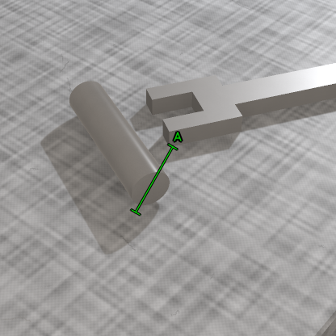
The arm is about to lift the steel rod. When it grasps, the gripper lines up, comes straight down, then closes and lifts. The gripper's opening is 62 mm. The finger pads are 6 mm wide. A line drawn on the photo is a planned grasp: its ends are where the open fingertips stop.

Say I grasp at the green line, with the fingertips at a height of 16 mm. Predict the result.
It slips out as the fingers close.
